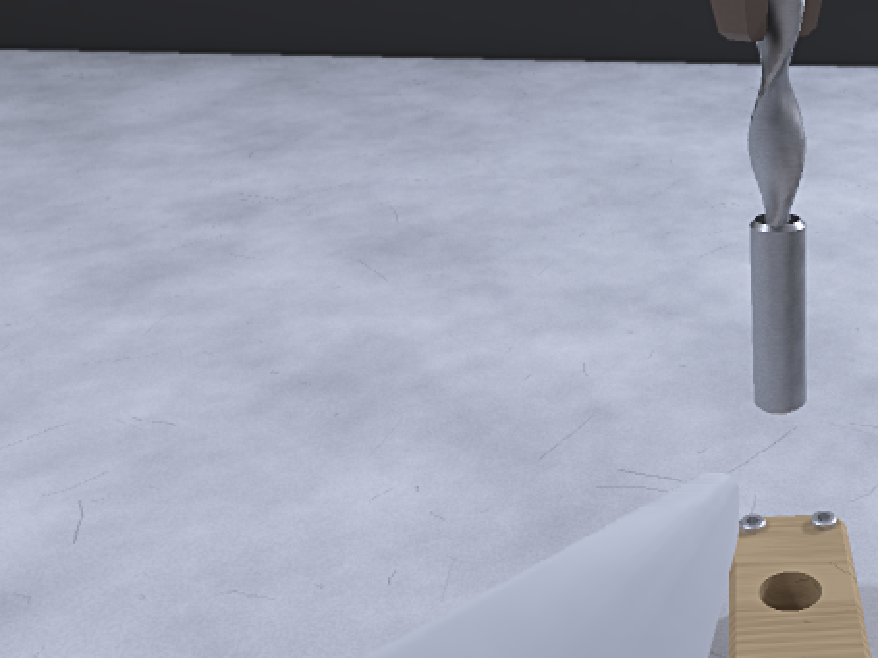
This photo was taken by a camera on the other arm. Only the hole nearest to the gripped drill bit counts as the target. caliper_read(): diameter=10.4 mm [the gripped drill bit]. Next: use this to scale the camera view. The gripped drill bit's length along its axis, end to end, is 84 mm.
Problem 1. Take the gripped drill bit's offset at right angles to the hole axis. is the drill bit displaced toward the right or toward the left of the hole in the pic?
toward the left
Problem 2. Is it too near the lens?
No
